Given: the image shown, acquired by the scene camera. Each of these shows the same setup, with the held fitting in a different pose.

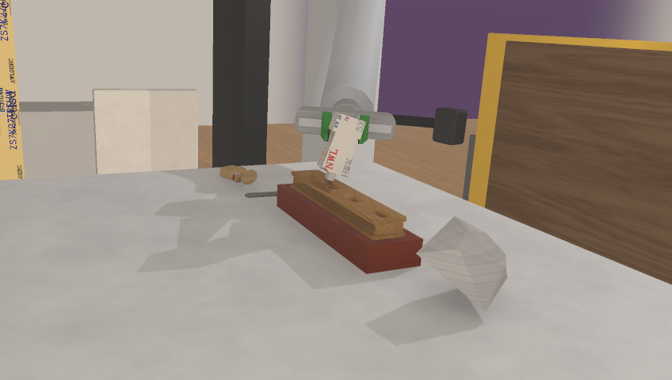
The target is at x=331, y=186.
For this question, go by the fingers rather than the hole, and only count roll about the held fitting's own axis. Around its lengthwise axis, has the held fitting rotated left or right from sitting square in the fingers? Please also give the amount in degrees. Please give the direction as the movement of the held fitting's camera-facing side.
Right, 10.1 degrees
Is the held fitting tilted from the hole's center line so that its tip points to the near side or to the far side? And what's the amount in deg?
Near side, 7.1 degrees
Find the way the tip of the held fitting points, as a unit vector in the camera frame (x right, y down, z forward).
[-0.31, 0.94, 0.13]

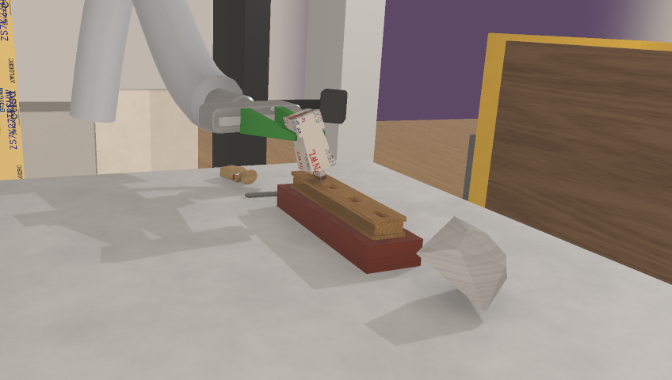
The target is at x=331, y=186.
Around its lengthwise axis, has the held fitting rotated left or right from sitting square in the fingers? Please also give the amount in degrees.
Left, 12.3 degrees
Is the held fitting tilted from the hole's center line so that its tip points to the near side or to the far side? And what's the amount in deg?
Far side, 5.0 degrees
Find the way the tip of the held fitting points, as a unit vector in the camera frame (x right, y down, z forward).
[0.27, 0.91, 0.33]

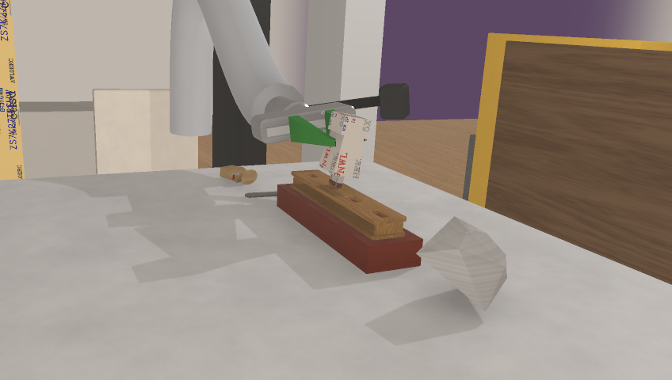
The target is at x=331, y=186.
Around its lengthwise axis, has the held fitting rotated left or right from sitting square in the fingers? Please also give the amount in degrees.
Left, 0.3 degrees
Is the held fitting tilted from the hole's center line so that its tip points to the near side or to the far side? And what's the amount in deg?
Near side, 3.8 degrees
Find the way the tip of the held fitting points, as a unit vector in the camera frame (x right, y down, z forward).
[-0.23, 0.95, 0.19]
